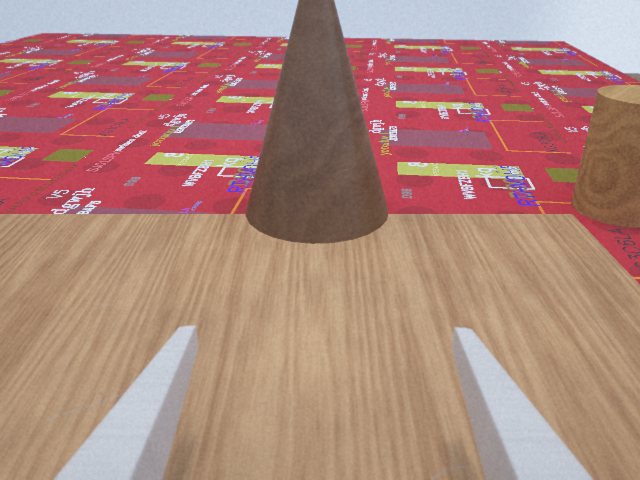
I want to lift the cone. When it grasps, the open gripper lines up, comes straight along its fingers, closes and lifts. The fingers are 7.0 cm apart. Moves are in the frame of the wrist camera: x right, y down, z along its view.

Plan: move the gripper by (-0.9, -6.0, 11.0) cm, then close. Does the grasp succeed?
No

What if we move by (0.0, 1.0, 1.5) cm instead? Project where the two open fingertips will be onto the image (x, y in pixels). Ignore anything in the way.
(208, 359) and (440, 360)

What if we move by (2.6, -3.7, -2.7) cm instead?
(287, 190) and (599, 191)

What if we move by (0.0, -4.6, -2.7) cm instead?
(169, 151) and (482, 151)

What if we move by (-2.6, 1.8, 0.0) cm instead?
(100, 401) and (356, 403)

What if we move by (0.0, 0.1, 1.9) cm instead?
(211, 326) and (437, 327)

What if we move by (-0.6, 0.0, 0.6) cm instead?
(182, 331) and (427, 333)
